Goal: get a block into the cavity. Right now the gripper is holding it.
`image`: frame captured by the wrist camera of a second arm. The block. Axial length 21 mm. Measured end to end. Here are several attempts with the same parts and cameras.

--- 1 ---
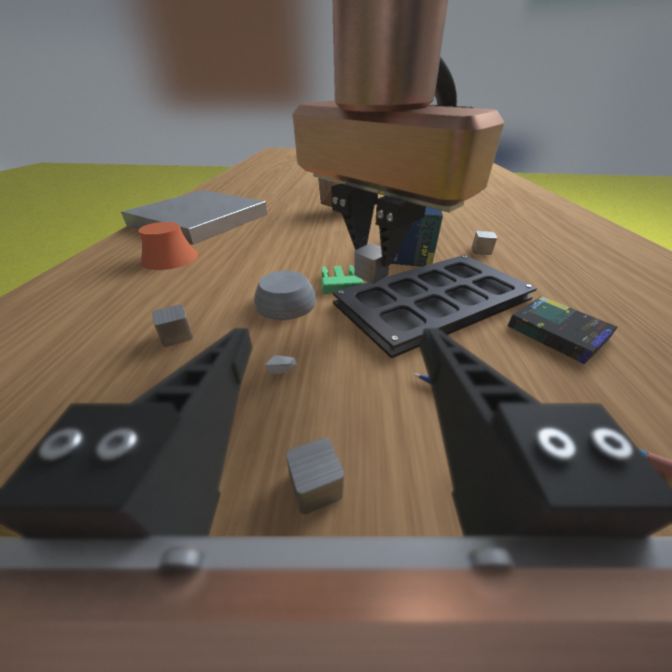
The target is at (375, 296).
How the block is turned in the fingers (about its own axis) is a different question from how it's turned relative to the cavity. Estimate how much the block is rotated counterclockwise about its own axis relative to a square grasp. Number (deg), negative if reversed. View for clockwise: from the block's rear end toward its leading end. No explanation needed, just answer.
0

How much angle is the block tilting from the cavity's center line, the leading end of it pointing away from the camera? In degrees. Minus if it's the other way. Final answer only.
3

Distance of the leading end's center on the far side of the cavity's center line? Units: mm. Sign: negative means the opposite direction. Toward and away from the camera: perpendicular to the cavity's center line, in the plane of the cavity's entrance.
-5

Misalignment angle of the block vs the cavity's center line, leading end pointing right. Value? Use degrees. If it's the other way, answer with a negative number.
2
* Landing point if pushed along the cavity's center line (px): (369, 298)

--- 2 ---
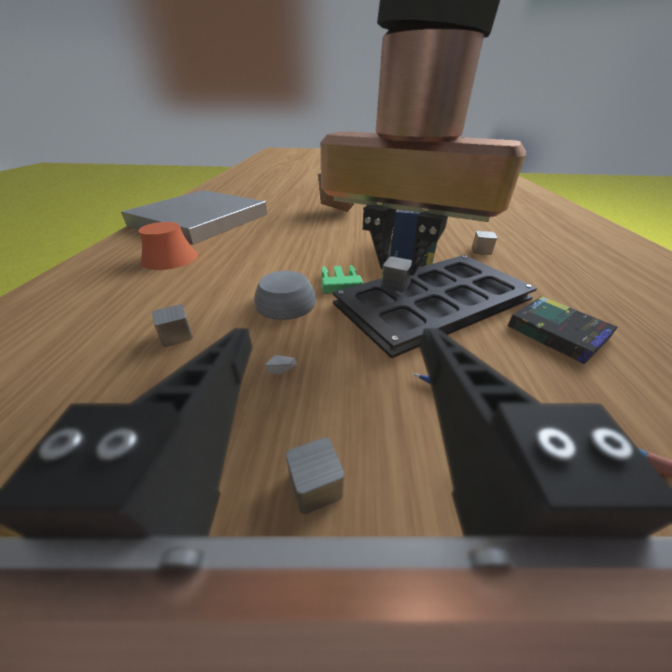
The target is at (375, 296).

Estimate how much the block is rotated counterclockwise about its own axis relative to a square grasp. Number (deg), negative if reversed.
0

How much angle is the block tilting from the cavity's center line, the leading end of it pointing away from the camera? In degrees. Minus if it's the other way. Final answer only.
0

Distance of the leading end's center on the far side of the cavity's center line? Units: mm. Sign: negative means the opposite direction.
14

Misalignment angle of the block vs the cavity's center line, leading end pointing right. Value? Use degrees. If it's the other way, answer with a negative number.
0
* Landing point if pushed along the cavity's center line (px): (394, 290)

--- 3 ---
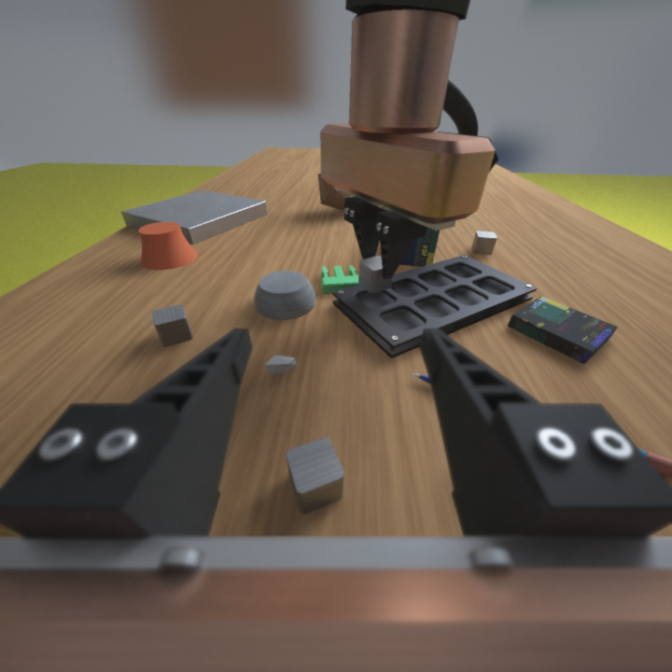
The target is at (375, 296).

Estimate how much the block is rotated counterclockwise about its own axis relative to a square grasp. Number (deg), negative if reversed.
0

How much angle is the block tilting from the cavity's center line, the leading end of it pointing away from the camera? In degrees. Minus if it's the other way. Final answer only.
0

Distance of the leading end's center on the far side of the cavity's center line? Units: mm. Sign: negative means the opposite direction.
0

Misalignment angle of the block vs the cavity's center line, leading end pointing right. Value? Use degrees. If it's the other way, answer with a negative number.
0
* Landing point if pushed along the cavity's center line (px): (373, 296)

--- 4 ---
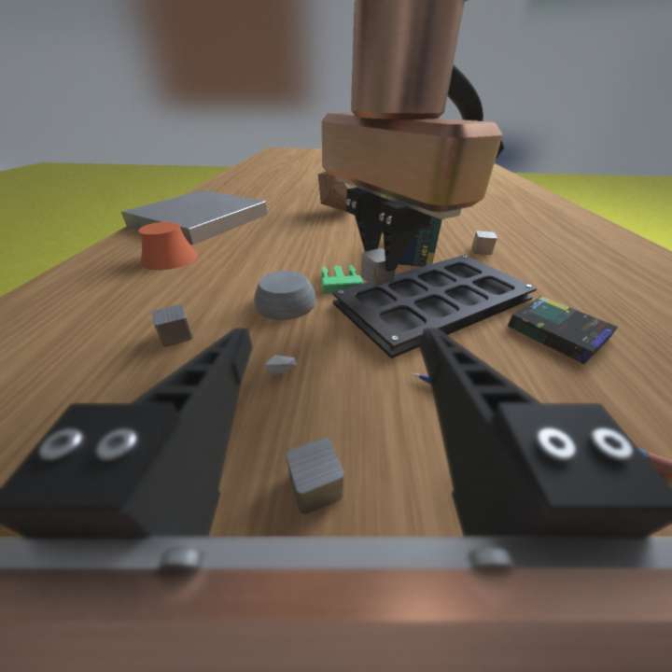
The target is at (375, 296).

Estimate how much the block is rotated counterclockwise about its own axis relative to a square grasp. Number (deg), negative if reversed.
0

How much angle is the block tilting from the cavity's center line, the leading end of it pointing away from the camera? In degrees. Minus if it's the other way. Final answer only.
0

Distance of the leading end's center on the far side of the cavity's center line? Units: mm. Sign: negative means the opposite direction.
0

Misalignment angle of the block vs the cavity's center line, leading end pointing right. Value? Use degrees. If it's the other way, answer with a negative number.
0
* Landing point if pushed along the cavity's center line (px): (375, 296)

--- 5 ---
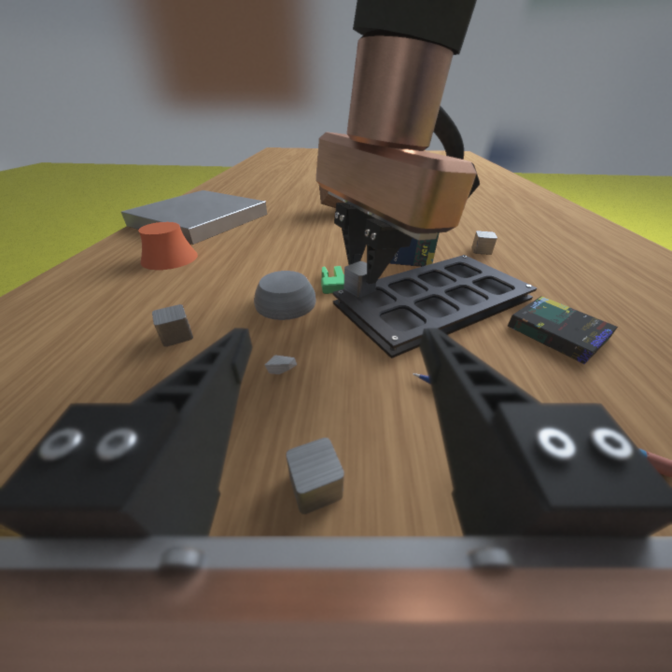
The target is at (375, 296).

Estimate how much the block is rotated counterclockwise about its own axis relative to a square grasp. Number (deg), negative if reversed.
9

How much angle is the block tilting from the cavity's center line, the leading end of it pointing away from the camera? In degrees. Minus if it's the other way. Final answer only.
0

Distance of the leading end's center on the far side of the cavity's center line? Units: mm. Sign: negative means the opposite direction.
7

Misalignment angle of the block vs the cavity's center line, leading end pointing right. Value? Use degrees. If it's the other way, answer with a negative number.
0
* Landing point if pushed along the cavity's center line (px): (359, 291)

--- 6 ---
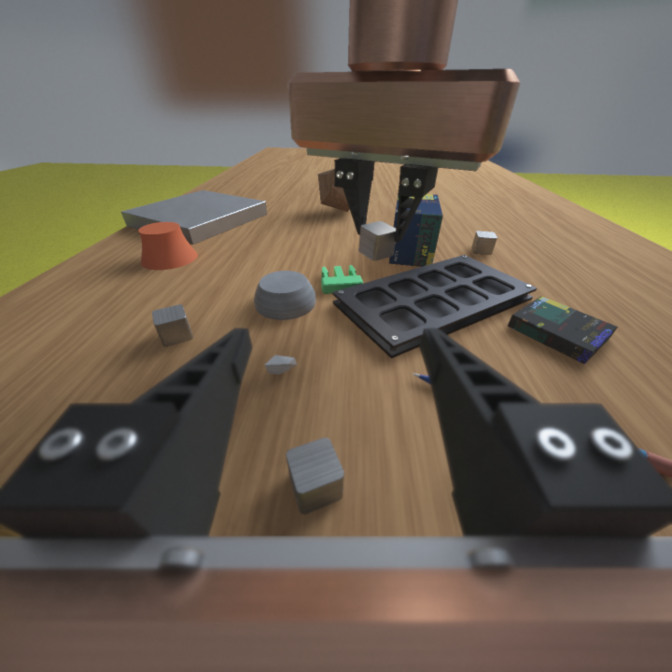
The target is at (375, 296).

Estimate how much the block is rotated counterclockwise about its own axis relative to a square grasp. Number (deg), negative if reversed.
-28

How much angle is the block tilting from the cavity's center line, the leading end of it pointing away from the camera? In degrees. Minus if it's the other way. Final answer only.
3

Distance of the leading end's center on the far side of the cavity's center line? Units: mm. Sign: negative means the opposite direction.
3

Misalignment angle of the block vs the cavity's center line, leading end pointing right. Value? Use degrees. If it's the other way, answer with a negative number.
-2
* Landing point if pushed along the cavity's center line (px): (371, 294)

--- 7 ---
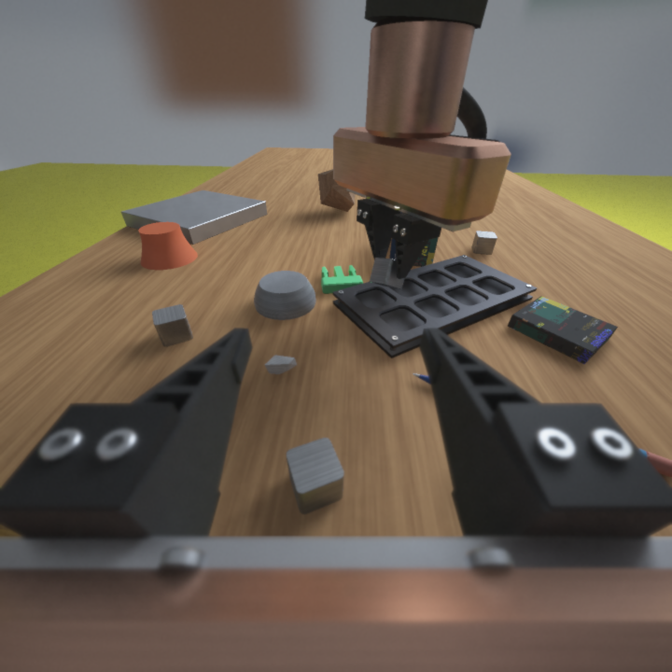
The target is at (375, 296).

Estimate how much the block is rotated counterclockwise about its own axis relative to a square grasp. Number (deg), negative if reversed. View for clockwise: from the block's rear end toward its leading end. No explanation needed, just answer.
-4

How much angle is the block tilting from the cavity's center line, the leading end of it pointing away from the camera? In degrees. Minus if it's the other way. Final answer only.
-31

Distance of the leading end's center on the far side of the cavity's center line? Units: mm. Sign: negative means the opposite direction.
1

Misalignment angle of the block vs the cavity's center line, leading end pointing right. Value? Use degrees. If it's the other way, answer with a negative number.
-8
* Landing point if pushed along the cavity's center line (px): (383, 296)

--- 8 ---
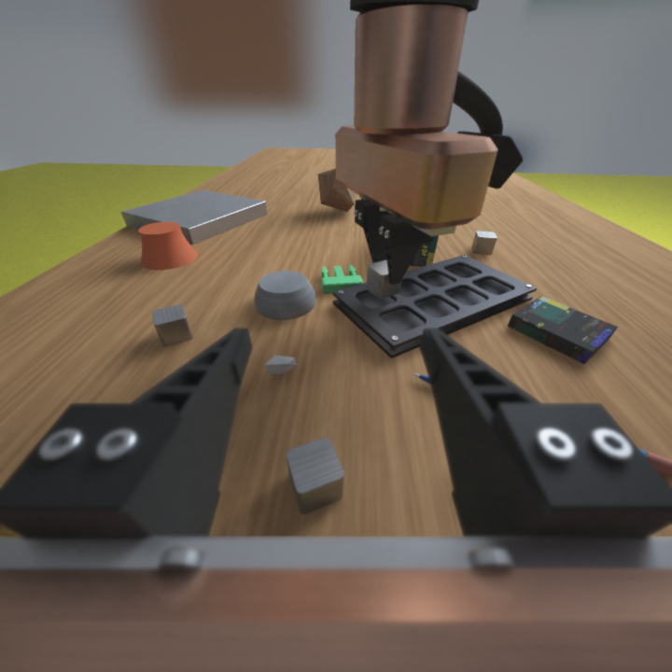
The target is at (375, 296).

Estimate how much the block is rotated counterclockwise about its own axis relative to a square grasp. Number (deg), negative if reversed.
8

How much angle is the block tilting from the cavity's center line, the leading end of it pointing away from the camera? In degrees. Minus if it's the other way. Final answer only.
0

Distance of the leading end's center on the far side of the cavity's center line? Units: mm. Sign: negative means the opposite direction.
-8

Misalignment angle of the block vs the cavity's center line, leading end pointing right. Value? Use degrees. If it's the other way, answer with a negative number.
0
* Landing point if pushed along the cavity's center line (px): (381, 301)
